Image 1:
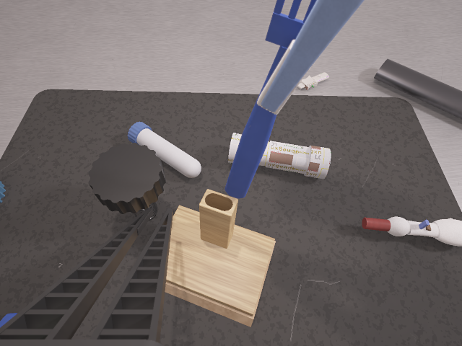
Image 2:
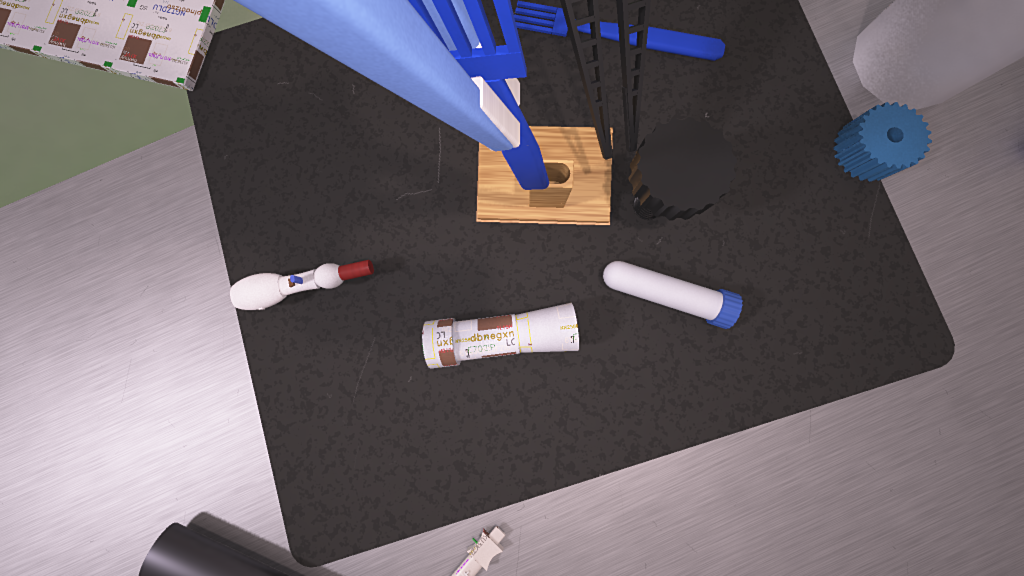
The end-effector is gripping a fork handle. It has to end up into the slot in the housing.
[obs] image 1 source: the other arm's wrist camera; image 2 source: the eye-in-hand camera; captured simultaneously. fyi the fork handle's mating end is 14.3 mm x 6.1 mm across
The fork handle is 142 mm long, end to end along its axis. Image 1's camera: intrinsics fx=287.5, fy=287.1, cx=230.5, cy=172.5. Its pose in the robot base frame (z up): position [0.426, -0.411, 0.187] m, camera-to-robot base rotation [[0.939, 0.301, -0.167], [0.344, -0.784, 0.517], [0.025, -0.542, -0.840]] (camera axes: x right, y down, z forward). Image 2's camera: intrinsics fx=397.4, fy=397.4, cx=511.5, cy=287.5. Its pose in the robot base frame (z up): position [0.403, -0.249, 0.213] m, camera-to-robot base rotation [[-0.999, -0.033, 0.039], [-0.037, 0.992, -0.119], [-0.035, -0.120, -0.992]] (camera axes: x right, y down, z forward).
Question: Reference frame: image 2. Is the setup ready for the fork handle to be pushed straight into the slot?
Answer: No. Swing the fork handle's back end 7° right, pivoting on its leading end. Move the fork handle 0.0070 m right and 0.0080 m farther from the camera. Then push it straight in.

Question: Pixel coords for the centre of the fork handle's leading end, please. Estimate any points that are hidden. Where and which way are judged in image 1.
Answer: (234, 195)

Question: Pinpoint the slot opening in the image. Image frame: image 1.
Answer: (218, 201)

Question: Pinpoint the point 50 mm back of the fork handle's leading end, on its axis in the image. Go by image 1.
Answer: (252, 144)

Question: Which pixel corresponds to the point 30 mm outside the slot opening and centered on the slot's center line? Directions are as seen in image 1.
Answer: (220, 173)

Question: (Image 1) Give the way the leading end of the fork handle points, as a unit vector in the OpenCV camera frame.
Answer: [-0.19, 0.59, 0.79]

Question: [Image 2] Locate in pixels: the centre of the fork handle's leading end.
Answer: (535, 185)

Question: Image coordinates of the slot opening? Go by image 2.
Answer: (551, 173)

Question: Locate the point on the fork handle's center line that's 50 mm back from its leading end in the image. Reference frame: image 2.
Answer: (521, 151)

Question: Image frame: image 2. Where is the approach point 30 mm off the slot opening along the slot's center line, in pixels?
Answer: (555, 152)

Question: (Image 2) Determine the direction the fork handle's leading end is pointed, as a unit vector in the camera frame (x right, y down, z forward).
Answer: [0.17, 0.00, 0.99]

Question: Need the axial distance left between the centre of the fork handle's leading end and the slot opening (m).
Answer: 0.0027 m

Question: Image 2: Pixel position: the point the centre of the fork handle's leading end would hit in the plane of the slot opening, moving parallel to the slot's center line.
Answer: (535, 186)

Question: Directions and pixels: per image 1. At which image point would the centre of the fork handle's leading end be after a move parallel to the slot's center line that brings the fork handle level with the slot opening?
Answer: (233, 197)

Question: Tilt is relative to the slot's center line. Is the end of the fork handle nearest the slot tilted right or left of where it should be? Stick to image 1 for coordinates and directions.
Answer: left

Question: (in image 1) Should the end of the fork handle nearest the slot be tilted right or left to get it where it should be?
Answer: right
